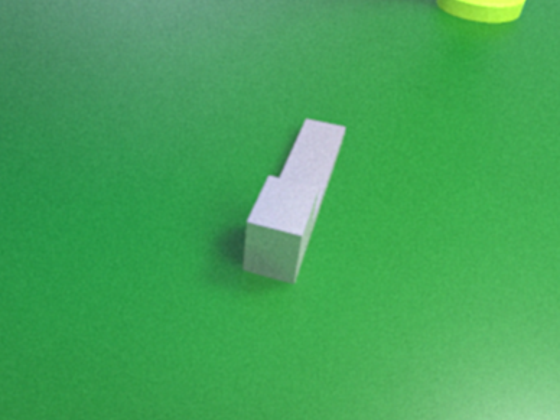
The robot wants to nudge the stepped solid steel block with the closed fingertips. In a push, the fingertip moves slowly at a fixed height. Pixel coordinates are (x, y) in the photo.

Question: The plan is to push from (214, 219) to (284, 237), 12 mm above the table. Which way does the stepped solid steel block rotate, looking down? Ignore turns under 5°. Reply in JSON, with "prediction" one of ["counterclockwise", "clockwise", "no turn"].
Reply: {"prediction": "counterclockwise"}
